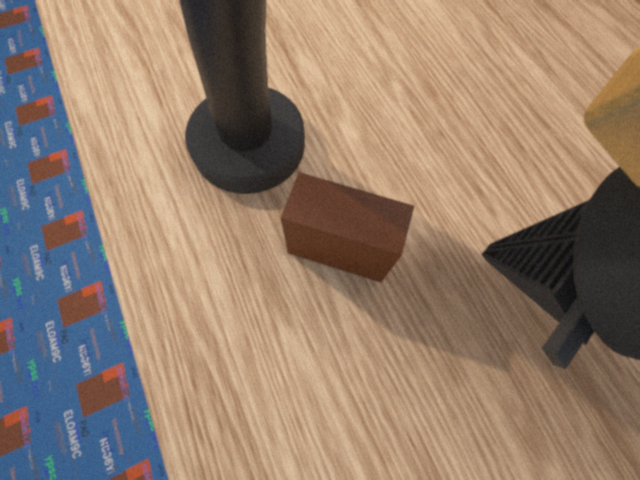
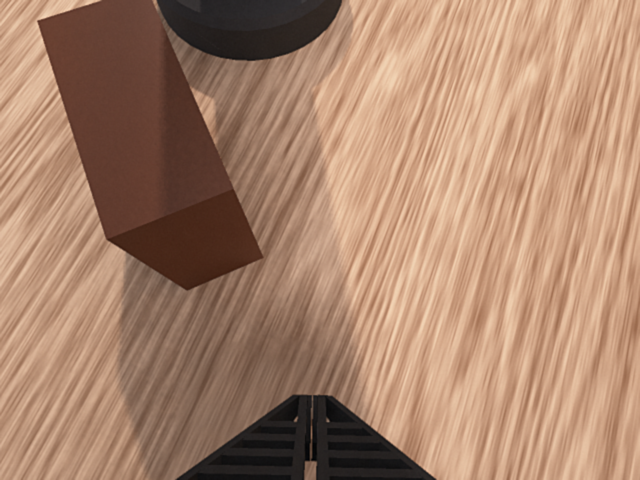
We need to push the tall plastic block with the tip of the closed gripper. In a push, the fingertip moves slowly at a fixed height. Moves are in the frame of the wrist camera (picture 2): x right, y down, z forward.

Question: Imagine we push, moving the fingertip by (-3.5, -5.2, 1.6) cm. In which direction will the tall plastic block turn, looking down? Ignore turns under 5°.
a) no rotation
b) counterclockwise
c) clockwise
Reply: a

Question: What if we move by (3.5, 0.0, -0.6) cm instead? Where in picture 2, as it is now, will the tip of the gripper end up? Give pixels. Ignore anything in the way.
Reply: (455, 412)

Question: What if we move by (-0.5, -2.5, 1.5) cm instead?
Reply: (295, 295)

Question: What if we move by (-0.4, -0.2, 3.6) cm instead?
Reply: (302, 356)

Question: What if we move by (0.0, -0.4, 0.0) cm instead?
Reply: (312, 389)

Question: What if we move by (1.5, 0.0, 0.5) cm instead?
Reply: (367, 397)
